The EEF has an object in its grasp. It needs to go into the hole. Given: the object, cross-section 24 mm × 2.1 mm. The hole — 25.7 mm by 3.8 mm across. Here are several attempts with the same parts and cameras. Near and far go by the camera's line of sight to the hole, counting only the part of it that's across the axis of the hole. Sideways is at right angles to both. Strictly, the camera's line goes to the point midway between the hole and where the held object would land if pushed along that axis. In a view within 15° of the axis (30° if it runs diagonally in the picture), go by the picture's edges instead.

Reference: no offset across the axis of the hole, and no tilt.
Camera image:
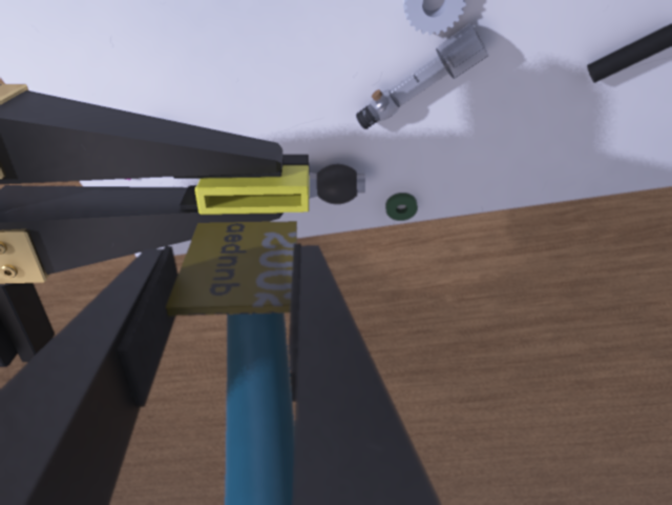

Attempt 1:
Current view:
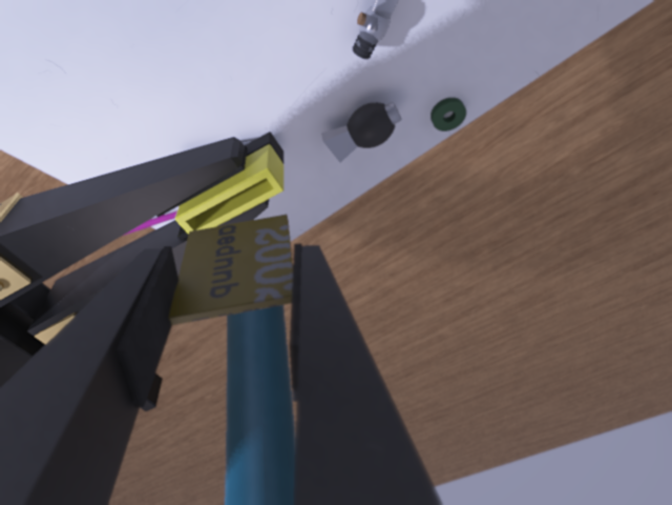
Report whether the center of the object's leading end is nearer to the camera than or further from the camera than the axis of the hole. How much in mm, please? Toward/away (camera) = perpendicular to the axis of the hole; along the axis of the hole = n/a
2 mm nearer

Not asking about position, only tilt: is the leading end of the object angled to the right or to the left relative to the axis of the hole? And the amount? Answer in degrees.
1 deg left

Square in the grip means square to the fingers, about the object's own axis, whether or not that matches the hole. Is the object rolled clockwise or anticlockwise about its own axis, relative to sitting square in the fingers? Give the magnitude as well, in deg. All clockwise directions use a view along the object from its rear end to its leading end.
8 deg anticlockwise

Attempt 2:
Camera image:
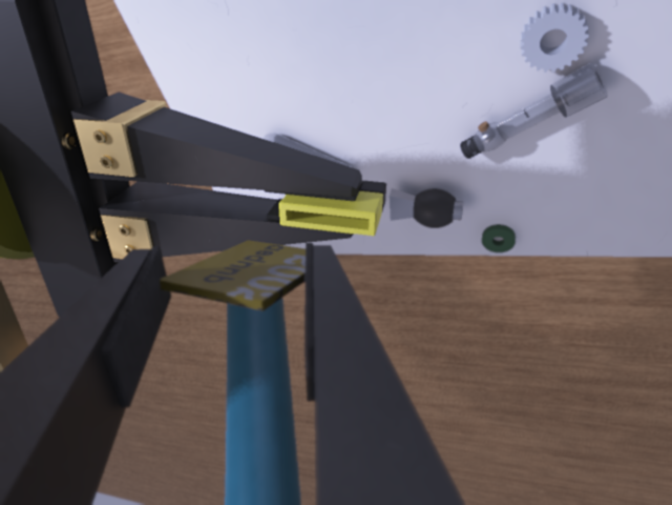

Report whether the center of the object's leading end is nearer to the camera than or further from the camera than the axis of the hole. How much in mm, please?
4 mm nearer

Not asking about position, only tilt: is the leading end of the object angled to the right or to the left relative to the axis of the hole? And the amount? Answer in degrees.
16 deg right

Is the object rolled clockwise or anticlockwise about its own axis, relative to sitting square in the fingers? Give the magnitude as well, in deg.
2 deg clockwise

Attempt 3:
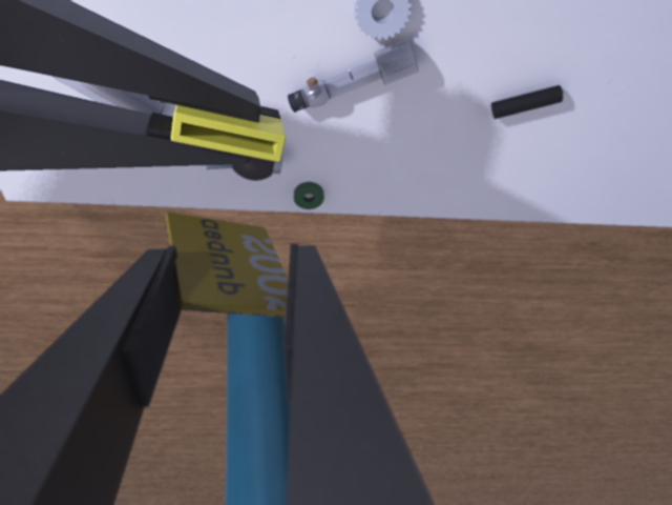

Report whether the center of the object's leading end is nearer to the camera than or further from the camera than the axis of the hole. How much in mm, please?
12 mm further

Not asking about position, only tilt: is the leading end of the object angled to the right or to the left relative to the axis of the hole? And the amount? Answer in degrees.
10 deg left

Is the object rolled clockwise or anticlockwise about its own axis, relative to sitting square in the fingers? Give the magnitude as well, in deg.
23 deg clockwise

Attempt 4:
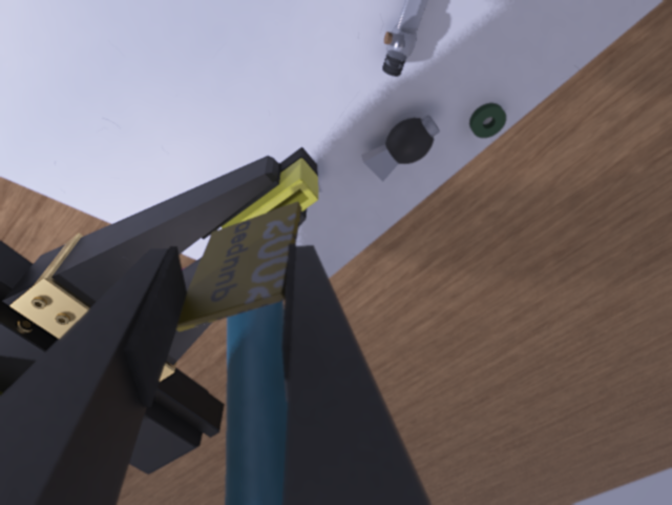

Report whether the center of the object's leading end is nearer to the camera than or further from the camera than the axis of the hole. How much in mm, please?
6 mm nearer

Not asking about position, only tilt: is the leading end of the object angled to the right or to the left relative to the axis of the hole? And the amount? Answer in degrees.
4 deg right

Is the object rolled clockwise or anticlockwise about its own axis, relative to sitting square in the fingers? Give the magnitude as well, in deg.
24 deg anticlockwise

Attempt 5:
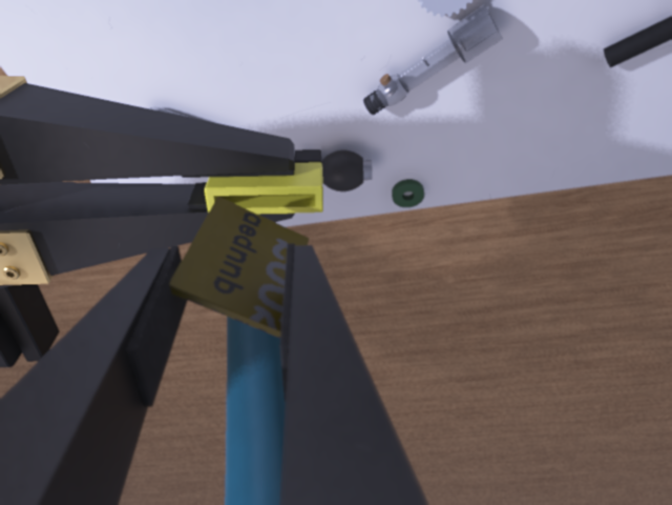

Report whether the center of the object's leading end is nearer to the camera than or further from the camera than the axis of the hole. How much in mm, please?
1 mm further

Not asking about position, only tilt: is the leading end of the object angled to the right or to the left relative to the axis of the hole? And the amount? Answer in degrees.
8 deg right

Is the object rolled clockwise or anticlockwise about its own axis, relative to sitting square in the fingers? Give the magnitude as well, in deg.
26 deg clockwise

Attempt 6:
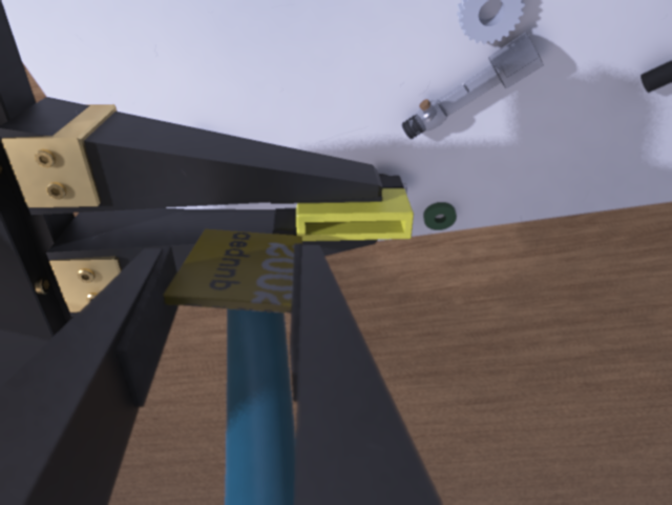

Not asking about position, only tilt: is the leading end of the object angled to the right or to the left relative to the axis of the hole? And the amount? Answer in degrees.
3 deg right

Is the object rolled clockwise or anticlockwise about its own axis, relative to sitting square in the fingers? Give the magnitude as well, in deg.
5 deg clockwise

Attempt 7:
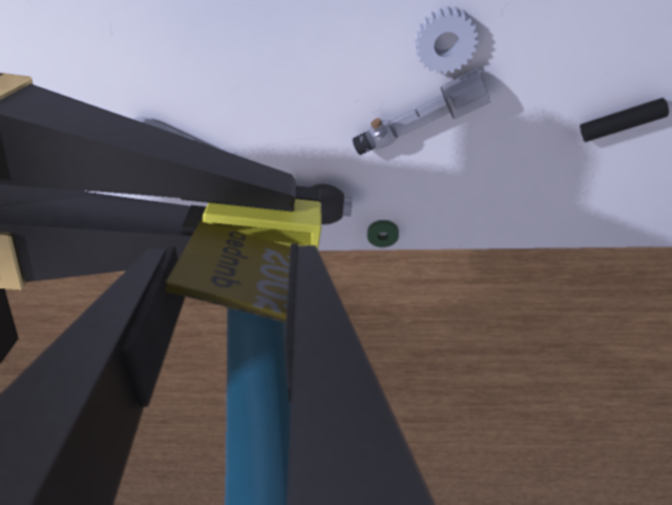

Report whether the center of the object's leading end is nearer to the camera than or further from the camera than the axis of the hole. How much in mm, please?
0 mm

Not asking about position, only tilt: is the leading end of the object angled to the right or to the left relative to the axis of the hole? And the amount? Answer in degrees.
2 deg right

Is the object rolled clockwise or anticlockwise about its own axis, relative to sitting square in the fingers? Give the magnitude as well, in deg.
19 deg clockwise
